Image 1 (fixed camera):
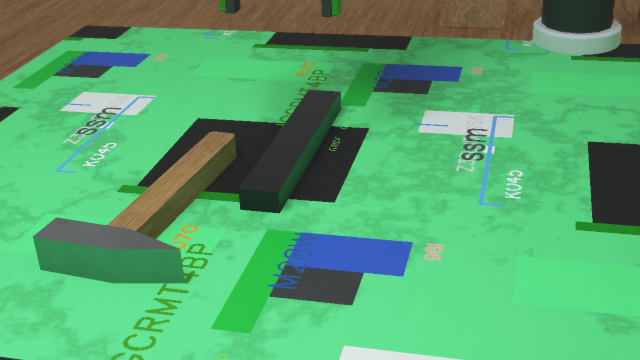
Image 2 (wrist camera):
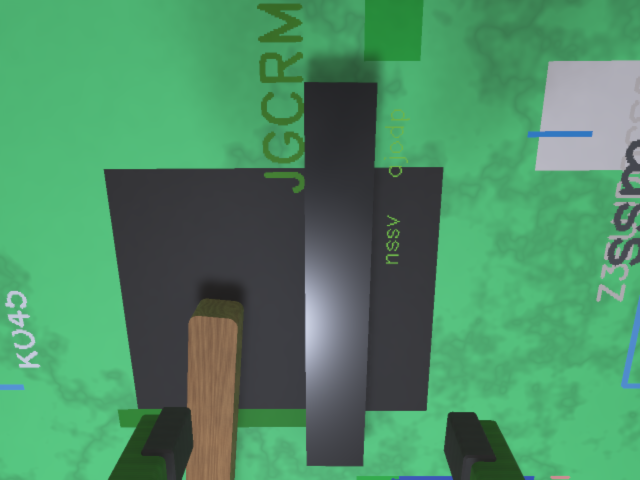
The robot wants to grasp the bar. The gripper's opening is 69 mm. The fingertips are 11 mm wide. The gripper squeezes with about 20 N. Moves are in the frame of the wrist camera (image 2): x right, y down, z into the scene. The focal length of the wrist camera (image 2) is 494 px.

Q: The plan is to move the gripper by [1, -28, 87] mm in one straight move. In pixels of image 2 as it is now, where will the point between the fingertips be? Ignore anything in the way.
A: [320, 292]

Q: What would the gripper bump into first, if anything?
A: Nothing
